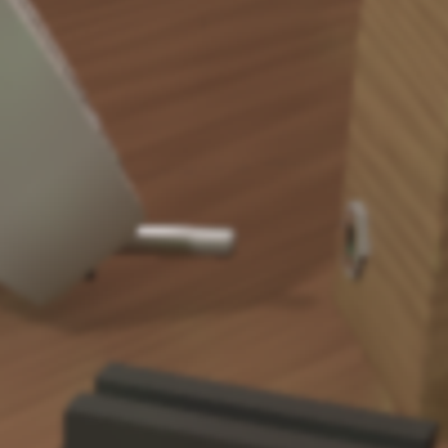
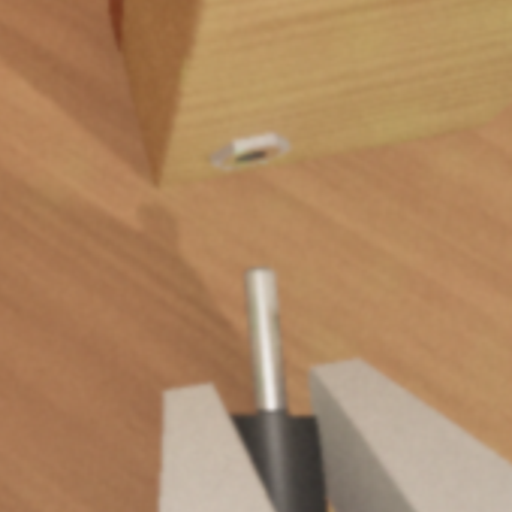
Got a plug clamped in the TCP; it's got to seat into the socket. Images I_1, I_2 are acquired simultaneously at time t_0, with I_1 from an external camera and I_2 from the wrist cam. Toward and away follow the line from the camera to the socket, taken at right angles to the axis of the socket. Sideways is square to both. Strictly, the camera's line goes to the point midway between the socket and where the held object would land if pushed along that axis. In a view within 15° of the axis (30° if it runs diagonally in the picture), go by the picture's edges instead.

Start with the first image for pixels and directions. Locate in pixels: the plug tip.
(235, 244)
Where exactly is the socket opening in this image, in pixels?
(350, 240)
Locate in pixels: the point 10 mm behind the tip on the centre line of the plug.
(158, 241)
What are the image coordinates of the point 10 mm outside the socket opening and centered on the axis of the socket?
(274, 240)
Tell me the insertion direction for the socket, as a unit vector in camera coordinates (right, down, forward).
[1.00, 0.00, 0.00]
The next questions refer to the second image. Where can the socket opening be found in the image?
(250, 156)
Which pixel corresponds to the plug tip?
(258, 268)
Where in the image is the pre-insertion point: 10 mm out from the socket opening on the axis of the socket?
(272, 228)
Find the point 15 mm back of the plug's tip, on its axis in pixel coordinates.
(269, 389)
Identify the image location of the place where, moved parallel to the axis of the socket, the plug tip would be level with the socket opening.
(228, 163)
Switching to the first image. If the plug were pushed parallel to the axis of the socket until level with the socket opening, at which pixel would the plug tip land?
(345, 244)
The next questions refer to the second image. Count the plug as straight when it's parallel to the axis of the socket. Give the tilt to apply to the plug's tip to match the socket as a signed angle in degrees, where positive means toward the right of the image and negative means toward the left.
-10°
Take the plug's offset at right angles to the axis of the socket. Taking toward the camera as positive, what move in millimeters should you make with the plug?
0.9 mm
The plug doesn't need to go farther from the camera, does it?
No, it doesn't.
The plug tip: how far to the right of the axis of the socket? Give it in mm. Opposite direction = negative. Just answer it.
-3.0
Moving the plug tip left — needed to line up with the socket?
No
